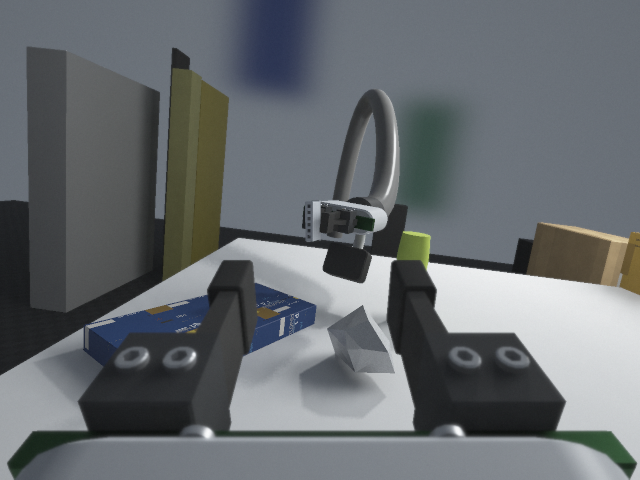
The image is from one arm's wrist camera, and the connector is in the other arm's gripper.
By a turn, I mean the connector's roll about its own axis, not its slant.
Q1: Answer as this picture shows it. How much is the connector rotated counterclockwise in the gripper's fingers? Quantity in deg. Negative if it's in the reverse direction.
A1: 8.4
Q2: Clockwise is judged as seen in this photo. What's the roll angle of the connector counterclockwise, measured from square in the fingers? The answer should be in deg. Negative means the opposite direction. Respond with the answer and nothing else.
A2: 8.4
